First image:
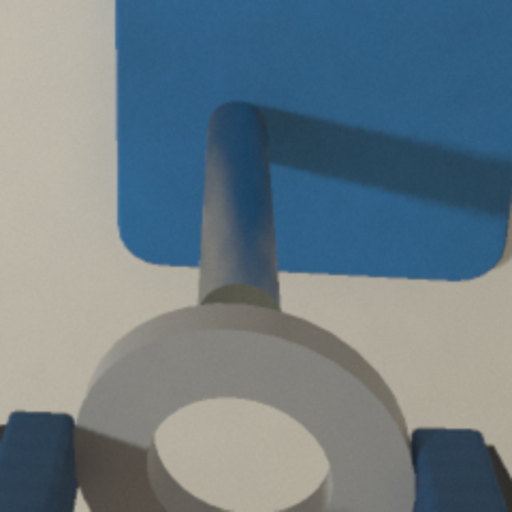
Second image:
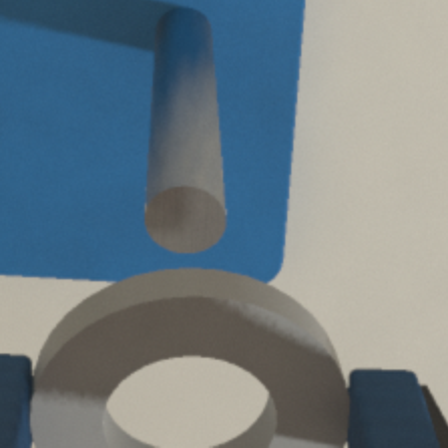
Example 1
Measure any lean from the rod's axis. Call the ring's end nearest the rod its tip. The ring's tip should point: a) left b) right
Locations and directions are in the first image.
a
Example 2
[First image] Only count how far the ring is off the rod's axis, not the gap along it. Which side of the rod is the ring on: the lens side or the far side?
the lens side
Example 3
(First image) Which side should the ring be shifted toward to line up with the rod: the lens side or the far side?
the far side
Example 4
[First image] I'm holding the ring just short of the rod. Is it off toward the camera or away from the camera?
It's off toward the camera.
